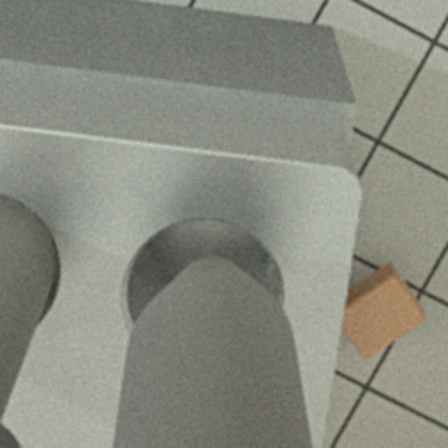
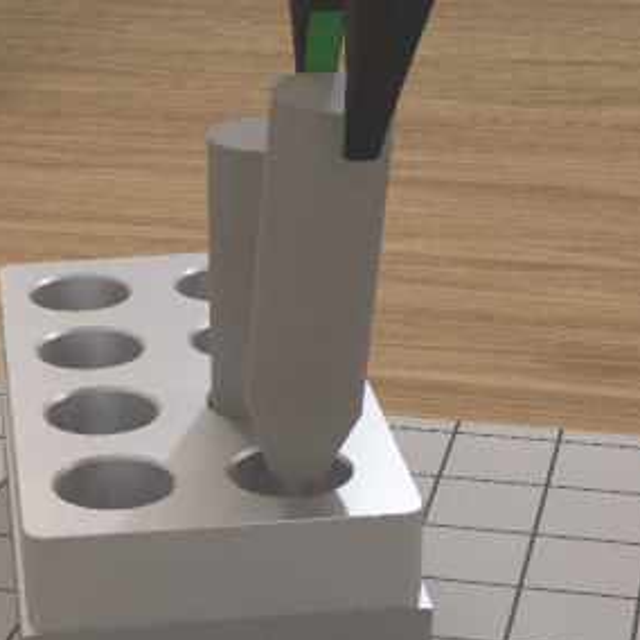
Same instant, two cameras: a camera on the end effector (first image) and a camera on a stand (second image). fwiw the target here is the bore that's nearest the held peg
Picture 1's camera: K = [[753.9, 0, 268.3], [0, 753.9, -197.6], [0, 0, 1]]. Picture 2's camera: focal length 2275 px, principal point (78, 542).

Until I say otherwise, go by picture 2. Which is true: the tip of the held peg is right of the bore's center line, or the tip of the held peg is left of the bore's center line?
Right

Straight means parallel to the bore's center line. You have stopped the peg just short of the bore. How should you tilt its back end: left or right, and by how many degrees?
Left, 5°

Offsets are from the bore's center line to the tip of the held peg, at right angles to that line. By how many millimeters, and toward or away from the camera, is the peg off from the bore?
1.2 mm toward the camera.

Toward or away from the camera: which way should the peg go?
Away from the camera

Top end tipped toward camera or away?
toward
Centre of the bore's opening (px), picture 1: (202, 297)
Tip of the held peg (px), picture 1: (210, 293)
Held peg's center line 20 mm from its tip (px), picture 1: (211, 364)
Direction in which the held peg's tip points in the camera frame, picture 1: [-0.08, 0.01, 1.00]
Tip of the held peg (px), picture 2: (297, 468)
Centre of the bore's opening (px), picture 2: (289, 469)
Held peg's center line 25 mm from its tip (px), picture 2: (305, 383)
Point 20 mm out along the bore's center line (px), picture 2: (289, 400)
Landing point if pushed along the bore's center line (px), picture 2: (297, 471)
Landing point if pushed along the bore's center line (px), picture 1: (211, 290)

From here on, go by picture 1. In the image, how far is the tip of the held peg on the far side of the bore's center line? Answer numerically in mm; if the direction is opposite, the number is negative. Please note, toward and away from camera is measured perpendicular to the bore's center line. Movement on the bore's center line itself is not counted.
-1.6

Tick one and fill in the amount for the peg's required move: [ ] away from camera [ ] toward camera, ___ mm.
Away from camera, 1.6 mm

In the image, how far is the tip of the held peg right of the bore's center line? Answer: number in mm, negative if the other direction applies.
1.6

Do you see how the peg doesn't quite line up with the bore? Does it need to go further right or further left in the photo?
It needs to go further left.
